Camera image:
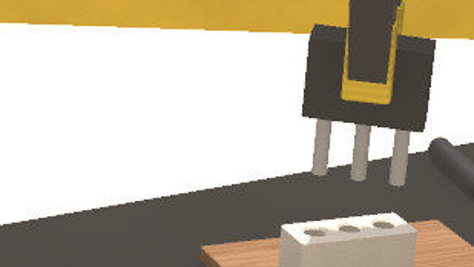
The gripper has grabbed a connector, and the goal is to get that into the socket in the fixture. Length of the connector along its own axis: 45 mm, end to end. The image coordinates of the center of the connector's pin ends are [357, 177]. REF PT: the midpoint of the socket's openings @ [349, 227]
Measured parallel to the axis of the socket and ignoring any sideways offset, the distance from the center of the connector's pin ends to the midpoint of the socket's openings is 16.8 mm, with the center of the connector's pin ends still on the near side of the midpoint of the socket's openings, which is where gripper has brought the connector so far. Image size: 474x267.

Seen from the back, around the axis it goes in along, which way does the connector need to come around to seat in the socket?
Counterclockwise
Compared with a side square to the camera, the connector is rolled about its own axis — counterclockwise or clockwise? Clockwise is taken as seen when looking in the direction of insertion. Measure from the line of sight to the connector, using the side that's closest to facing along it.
clockwise
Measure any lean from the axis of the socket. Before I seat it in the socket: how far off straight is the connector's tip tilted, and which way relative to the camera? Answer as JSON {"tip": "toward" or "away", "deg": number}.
{"tip": "away", "deg": 1.9}
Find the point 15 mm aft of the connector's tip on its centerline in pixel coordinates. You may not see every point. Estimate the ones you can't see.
[362, 132]
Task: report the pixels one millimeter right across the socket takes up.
3.2
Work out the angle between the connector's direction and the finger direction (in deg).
2.2
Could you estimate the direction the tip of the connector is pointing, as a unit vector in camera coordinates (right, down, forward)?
[-0.09, 0.92, 0.39]
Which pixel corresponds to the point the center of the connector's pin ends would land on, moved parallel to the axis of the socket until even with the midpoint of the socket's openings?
[353, 228]
